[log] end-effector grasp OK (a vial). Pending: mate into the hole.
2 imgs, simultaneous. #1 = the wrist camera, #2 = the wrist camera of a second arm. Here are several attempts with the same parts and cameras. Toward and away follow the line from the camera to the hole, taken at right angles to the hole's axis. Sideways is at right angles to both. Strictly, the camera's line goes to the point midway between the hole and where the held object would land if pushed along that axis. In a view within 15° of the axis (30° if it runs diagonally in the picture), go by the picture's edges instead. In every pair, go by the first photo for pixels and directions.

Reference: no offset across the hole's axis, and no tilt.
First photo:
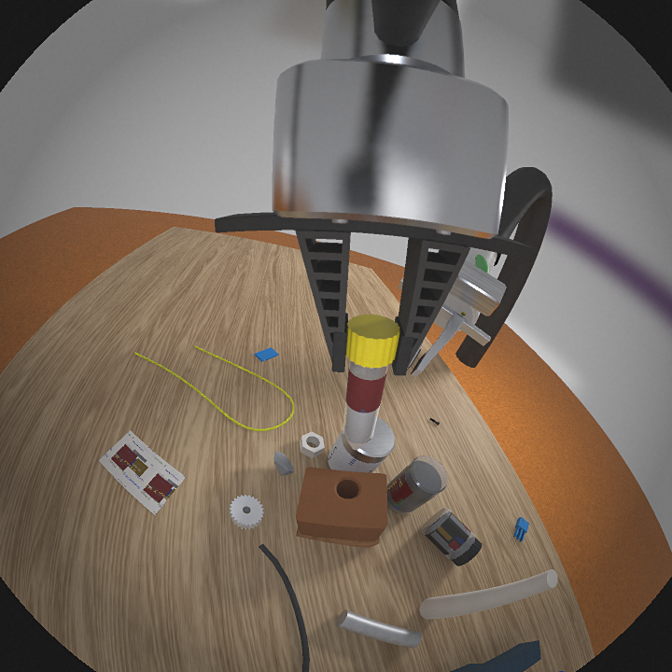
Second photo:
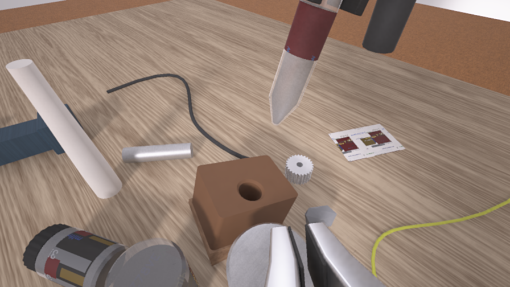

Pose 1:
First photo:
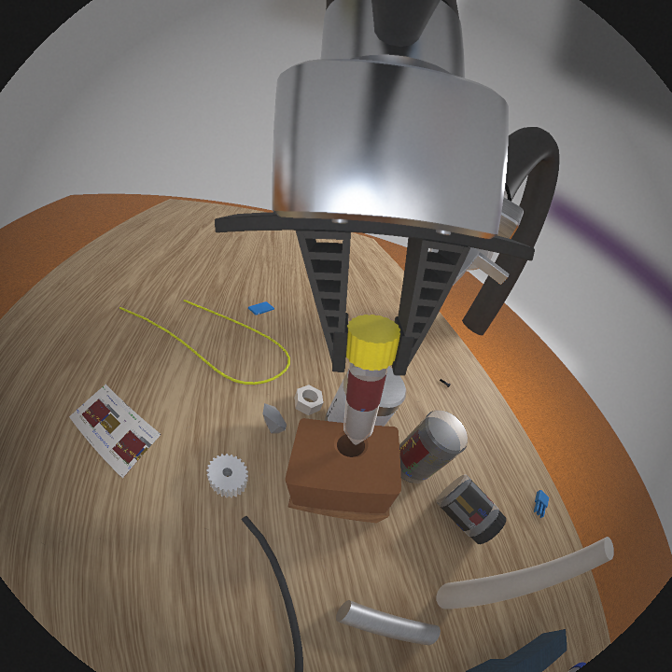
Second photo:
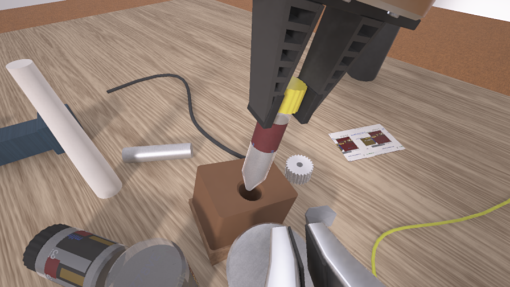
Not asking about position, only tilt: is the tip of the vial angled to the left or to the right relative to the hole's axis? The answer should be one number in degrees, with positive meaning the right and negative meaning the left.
0
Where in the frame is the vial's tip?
(355, 441)
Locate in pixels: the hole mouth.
(351, 443)
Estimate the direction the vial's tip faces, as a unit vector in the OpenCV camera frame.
[-0.04, 0.83, 0.56]

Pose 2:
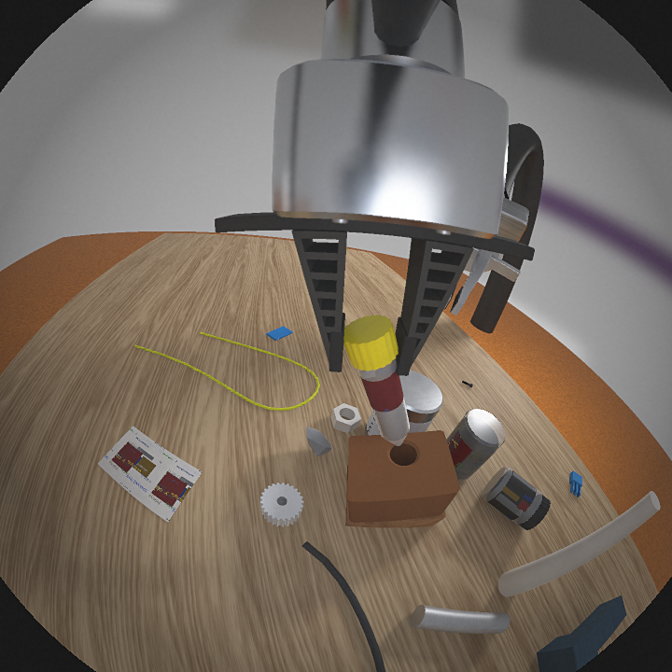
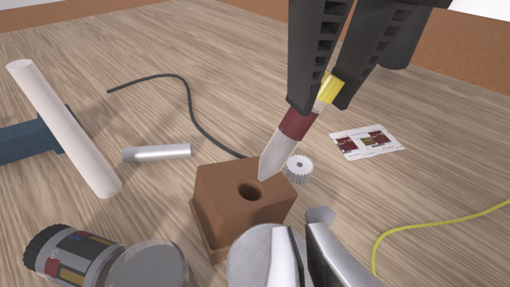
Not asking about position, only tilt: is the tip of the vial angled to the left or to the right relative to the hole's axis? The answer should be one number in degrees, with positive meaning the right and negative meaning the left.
13
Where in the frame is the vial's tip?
(398, 443)
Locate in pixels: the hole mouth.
(403, 452)
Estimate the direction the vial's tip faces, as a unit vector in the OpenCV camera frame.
[0.31, 0.82, 0.48]

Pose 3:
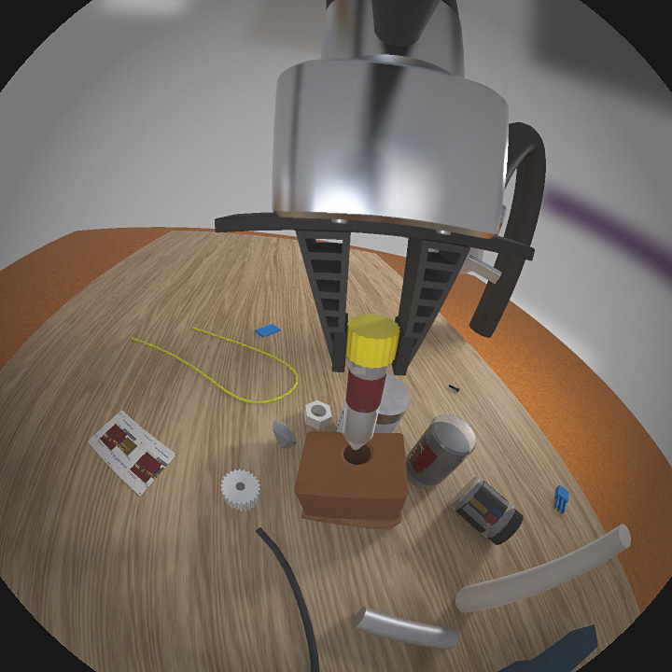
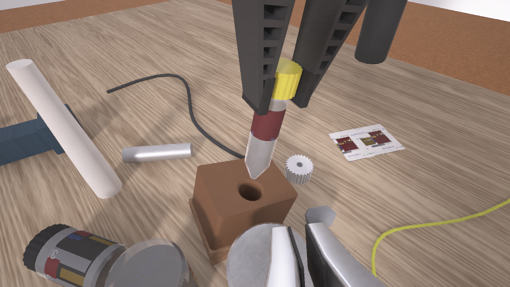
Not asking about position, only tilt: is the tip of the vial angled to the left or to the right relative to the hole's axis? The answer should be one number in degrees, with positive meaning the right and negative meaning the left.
-6
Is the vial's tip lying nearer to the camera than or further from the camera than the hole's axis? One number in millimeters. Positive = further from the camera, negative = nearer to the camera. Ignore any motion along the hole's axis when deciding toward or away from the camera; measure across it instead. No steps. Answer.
-3.4
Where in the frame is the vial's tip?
(355, 447)
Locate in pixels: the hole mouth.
(357, 452)
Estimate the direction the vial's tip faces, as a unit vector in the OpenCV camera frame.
[-0.04, 0.86, 0.50]

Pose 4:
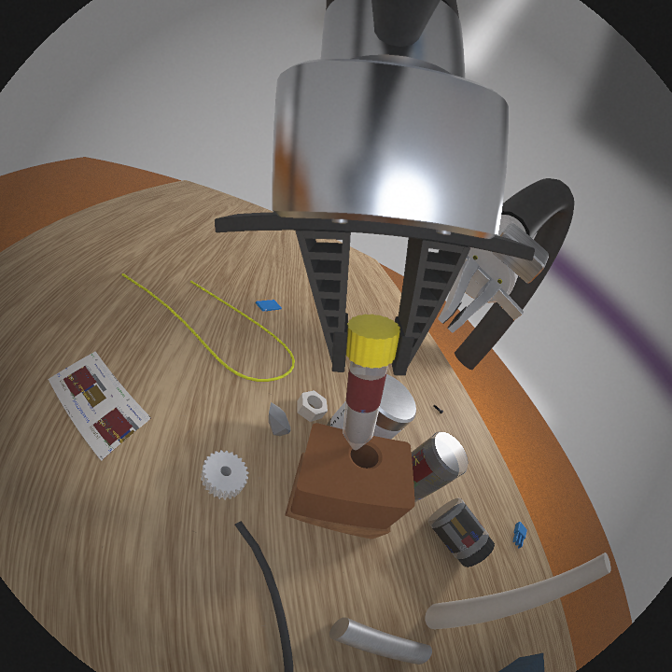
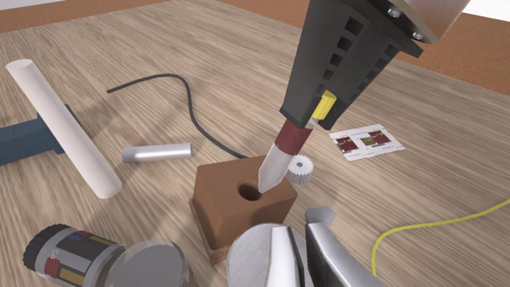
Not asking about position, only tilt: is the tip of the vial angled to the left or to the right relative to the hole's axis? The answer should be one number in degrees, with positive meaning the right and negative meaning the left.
9
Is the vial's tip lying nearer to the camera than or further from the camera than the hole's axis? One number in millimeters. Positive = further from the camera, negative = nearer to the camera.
1.3
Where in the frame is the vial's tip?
(355, 447)
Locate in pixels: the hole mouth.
(365, 454)
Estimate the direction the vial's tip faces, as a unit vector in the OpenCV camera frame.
[-0.04, 0.86, 0.50]

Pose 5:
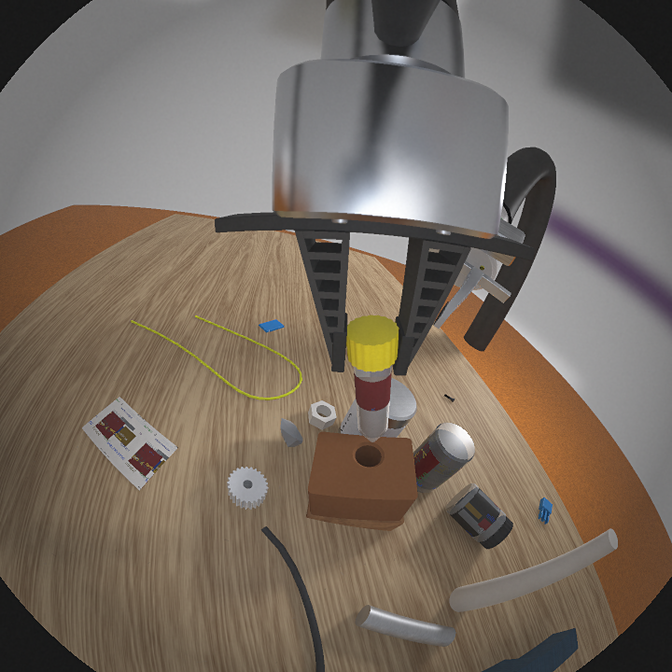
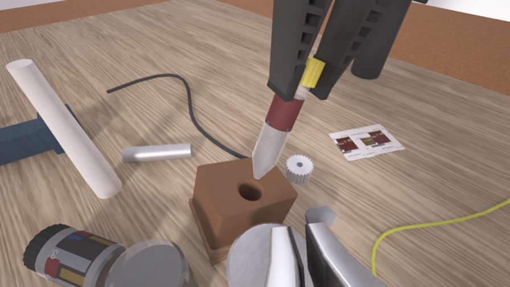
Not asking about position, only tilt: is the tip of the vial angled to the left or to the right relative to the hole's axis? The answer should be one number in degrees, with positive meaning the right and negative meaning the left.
7
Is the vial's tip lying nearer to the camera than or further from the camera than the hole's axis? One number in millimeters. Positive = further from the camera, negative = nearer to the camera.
2.1
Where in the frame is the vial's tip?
(372, 439)
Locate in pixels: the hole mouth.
(368, 454)
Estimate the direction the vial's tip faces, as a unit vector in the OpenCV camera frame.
[0.10, 0.81, 0.58]
